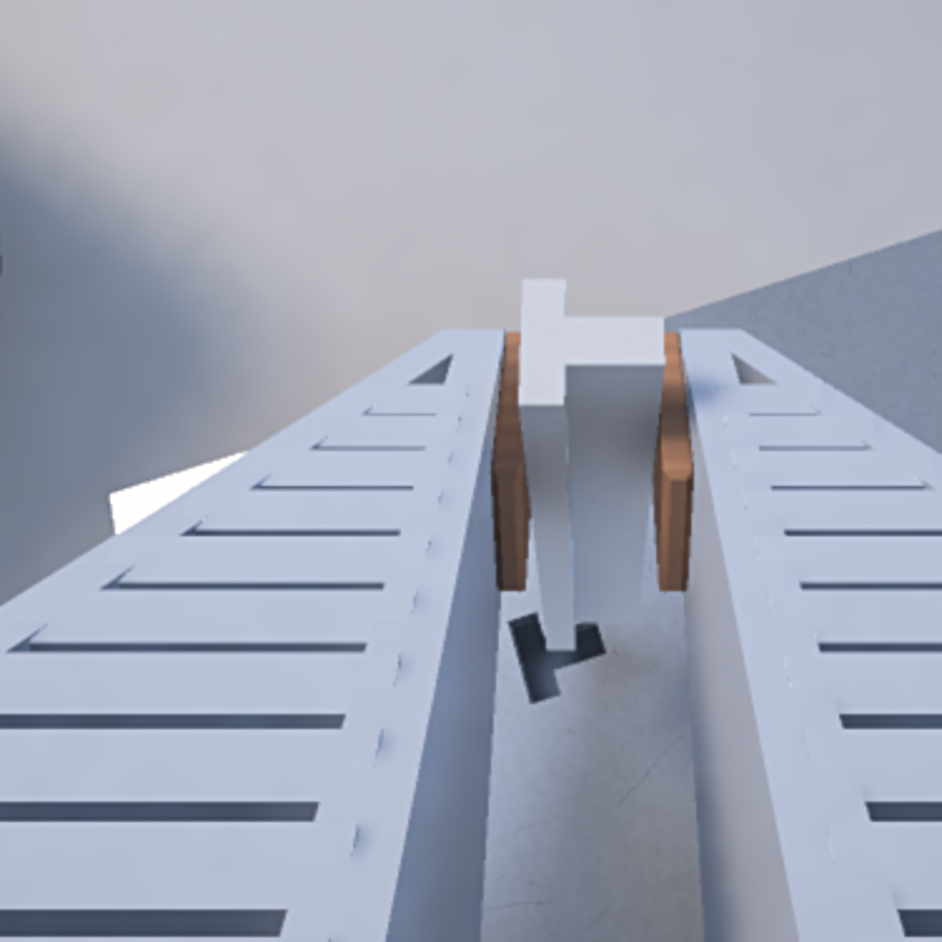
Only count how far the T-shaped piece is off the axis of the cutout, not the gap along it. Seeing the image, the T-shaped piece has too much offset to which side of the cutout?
The right
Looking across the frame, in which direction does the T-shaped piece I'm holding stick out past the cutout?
To the right.
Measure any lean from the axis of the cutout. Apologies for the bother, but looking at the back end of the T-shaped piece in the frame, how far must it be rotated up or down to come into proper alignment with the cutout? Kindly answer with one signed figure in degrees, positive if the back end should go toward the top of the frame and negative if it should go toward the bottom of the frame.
-6°
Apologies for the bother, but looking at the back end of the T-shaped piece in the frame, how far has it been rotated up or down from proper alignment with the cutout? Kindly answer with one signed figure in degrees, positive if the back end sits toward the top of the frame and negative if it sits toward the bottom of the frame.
+6°
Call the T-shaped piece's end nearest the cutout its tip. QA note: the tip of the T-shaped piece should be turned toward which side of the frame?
Right
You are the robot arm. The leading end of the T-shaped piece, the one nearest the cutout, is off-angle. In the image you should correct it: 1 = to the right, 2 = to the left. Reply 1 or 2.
1
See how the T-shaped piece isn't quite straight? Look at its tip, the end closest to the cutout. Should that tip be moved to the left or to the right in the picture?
Right
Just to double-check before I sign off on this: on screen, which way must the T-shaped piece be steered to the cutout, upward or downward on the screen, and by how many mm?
Downward, 1.1 mm
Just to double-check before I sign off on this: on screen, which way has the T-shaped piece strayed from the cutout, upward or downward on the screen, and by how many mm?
Upward, 1.1 mm
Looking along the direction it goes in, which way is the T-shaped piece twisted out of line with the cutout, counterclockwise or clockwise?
It's twisted 17° clockwise out of line.
